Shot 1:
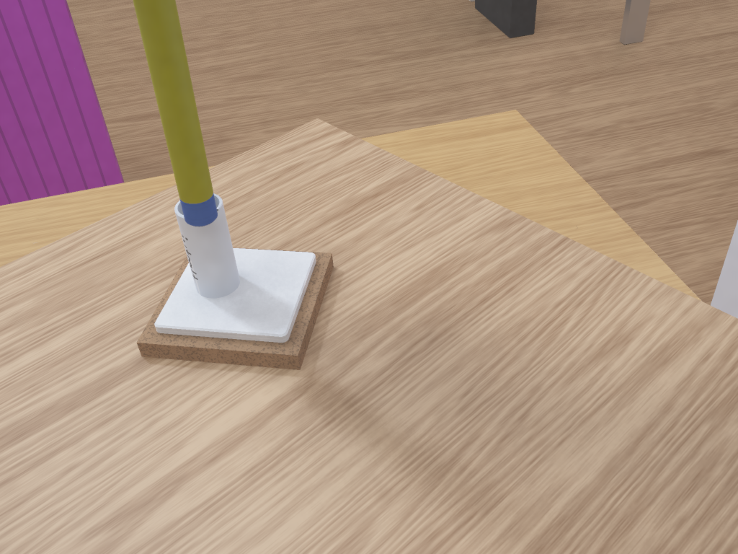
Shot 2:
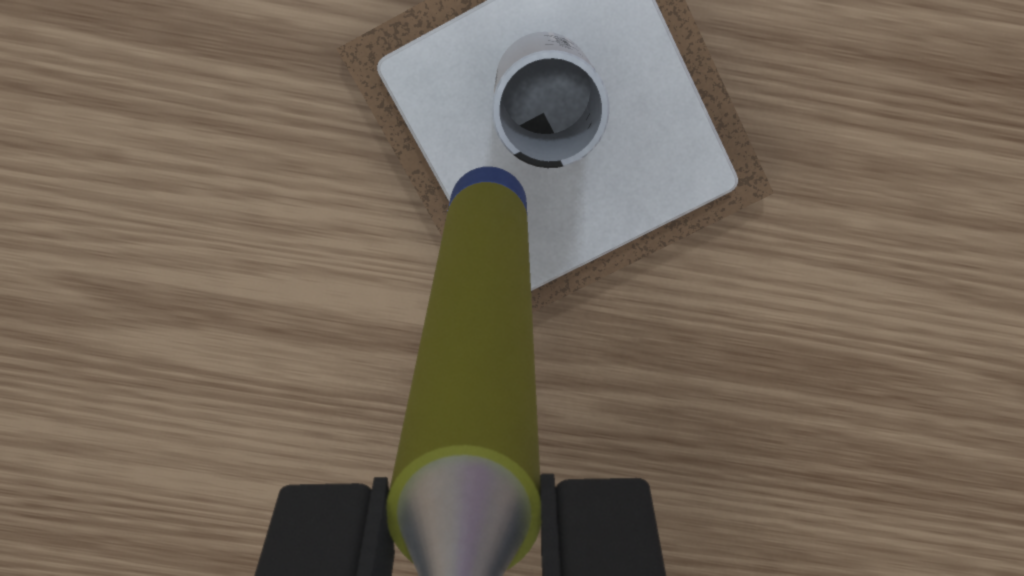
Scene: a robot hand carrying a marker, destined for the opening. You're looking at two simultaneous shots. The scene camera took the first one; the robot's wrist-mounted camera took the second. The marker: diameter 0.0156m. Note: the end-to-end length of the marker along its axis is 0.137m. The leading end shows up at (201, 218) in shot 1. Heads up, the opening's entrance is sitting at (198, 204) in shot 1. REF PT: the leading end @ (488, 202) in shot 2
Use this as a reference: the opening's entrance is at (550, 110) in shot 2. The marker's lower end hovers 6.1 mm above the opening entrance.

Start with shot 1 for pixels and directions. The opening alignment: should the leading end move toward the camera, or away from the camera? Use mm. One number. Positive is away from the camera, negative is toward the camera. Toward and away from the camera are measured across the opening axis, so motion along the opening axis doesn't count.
+21.9

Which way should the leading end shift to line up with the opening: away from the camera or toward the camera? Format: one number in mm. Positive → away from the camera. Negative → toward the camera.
+21.9

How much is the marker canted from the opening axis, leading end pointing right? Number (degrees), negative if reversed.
-1.4

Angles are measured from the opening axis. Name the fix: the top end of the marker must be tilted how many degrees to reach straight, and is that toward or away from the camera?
1.9 degrees away from the camera

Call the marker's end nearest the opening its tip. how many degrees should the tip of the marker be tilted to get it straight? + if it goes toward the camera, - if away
+1.9°
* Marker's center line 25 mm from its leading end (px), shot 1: (191, 173)
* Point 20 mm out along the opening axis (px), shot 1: (190, 170)
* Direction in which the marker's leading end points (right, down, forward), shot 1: [0.03, 0.76, 0.65]
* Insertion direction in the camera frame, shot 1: [0.06, 0.77, 0.64]
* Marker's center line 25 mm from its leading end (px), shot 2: (485, 239)
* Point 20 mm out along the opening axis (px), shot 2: (554, 125)
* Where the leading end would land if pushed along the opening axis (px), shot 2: (489, 196)
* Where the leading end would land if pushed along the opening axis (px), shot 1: (204, 228)

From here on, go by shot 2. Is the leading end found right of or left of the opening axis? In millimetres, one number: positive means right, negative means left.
-12.7

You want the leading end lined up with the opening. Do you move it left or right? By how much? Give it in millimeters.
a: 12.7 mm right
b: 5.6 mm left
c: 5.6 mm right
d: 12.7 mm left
a
